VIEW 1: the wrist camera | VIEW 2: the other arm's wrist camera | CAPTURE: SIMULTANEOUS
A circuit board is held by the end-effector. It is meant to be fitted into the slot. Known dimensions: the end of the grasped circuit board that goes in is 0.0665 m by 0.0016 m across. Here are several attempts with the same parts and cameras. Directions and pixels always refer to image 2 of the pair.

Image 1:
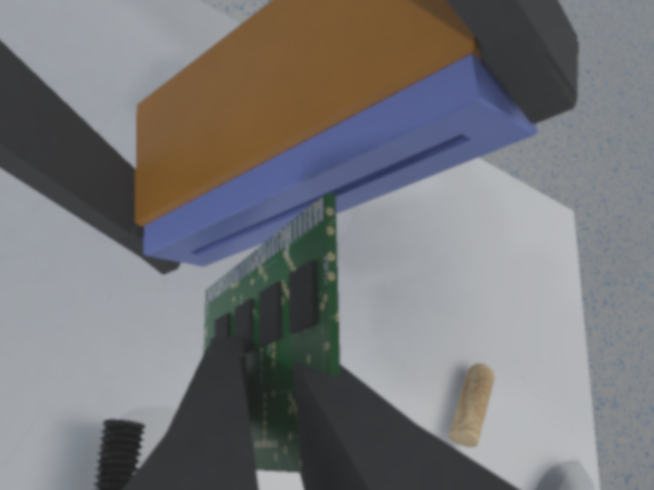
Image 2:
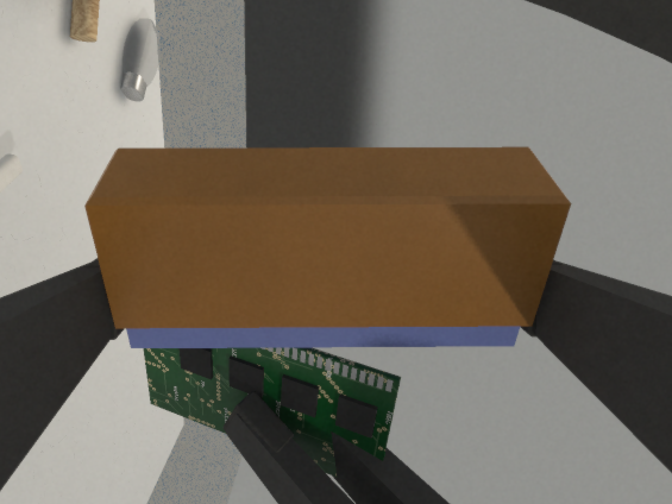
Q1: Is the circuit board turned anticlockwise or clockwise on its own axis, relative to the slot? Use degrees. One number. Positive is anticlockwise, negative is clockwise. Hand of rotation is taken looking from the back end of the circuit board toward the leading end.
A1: 22

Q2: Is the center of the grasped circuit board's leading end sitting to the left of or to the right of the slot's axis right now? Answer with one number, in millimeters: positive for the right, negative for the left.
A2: -14.2

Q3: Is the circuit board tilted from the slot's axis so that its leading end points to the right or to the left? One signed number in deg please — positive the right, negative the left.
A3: 3

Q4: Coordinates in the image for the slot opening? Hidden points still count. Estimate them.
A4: (321, 319)

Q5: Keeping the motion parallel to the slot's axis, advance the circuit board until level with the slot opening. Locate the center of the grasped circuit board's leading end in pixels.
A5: (258, 317)

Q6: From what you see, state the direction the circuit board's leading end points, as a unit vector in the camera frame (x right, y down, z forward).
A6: [0.05, -0.86, -0.51]

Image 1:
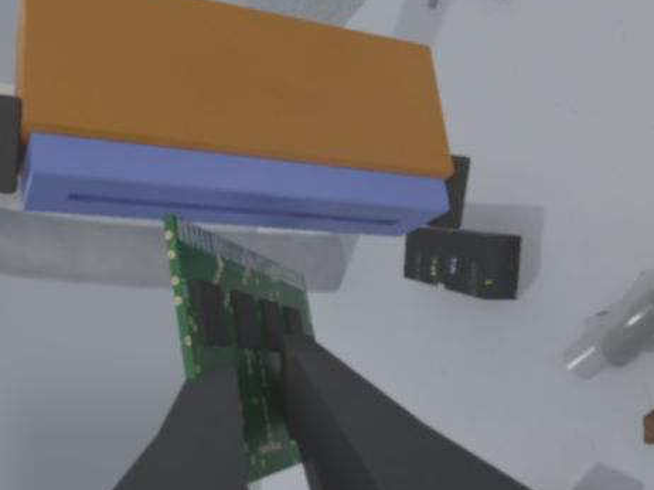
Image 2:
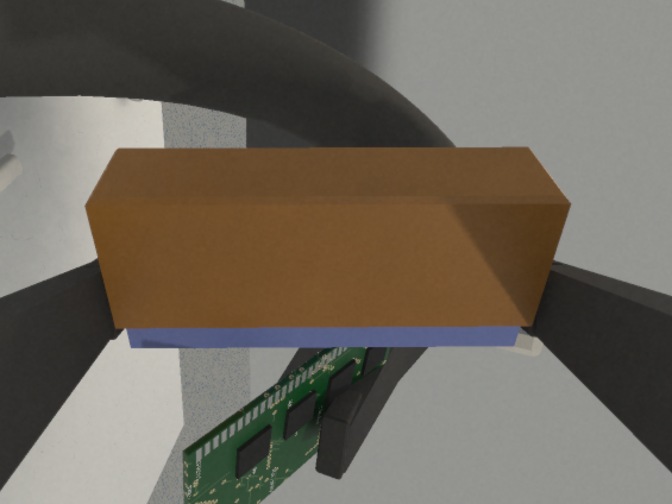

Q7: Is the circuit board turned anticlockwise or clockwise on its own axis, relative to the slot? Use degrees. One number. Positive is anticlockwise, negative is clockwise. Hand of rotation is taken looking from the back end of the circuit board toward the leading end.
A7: -44

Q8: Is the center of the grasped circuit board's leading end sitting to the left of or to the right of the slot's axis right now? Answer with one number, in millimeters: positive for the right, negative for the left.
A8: -2.0

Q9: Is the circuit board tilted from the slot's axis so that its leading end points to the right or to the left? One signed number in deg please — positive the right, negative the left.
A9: 6

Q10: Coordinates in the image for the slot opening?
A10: (321, 319)

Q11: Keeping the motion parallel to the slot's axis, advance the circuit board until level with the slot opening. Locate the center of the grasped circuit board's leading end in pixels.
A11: (311, 343)

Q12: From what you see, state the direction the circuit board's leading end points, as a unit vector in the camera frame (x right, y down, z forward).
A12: [0.10, -0.84, -0.53]

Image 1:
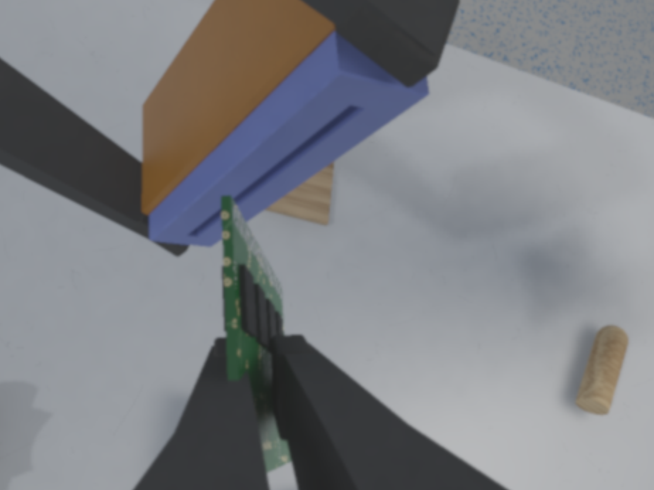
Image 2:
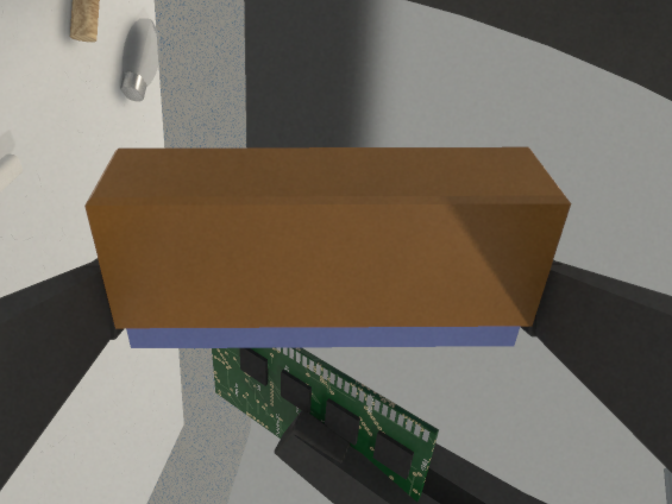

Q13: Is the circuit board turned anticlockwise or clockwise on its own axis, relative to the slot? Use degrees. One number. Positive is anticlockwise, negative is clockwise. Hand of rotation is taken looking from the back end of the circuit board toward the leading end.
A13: 37

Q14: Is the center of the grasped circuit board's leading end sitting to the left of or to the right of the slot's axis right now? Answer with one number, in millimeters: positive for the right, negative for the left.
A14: -2.5

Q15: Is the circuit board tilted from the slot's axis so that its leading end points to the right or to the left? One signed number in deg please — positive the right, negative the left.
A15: 1

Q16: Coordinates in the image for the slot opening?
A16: (321, 319)

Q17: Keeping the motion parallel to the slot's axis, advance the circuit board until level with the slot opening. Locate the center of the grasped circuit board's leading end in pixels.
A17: (310, 316)

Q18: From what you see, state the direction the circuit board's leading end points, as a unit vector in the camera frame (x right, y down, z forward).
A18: [0.03, -0.83, -0.55]

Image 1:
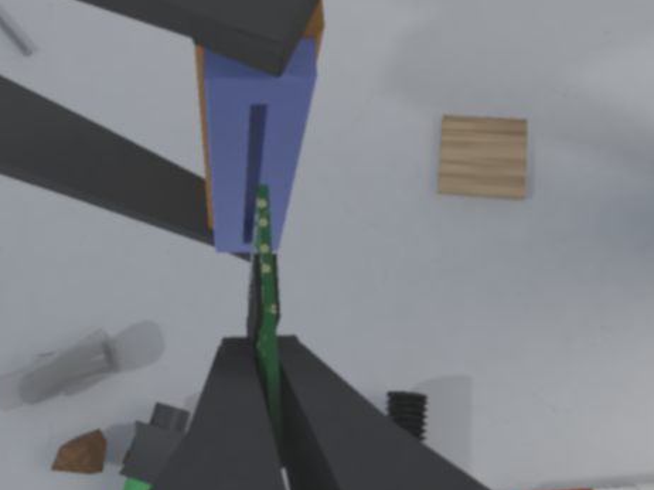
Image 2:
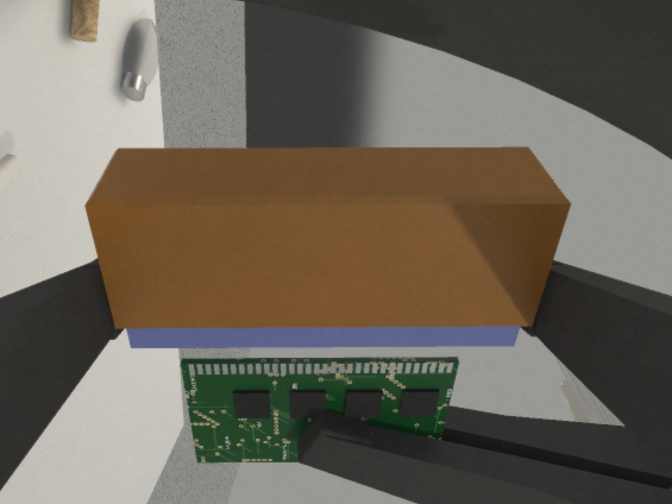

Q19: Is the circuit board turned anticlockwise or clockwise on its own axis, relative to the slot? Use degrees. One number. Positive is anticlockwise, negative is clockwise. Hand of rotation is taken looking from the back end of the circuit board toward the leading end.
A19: 0

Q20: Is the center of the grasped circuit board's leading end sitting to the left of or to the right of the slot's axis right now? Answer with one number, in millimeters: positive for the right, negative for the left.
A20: 0.0

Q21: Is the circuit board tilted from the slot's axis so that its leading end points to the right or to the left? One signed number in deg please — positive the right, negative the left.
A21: 0

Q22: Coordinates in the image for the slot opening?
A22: (321, 319)

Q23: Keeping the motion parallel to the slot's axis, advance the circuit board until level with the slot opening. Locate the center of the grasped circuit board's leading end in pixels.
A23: (321, 319)

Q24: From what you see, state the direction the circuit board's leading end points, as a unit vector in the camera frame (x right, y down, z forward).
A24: [0.00, -0.84, -0.54]

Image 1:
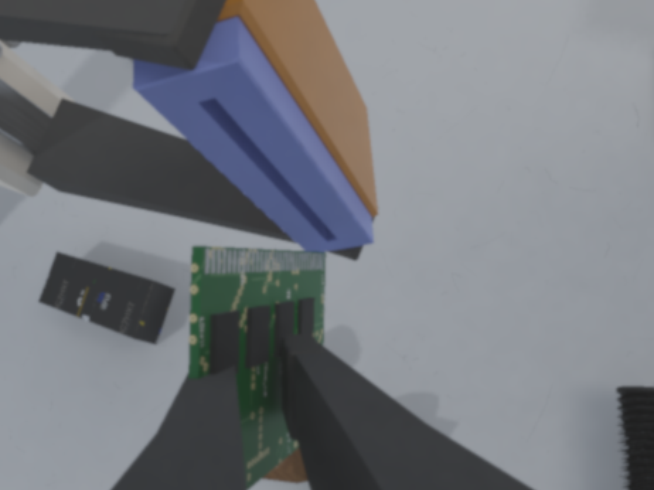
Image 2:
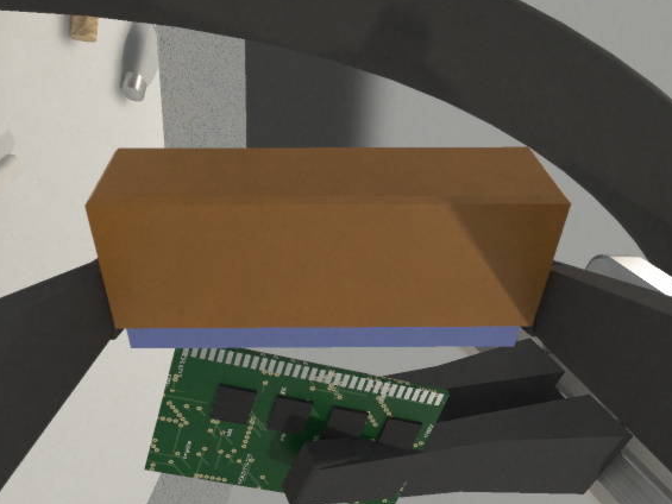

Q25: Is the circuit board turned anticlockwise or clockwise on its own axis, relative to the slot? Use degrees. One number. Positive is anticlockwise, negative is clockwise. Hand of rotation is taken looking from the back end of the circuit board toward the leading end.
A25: -1

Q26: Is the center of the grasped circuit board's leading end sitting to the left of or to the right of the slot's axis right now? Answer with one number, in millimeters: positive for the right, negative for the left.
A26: -0.3

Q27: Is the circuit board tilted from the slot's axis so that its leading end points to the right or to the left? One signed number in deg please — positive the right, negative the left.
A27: 16

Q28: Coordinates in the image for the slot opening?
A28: (321, 319)

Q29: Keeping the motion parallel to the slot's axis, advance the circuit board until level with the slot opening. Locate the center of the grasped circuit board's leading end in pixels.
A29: (319, 328)

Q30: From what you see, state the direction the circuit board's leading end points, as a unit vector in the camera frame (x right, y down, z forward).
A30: [0.28, -0.89, -0.35]
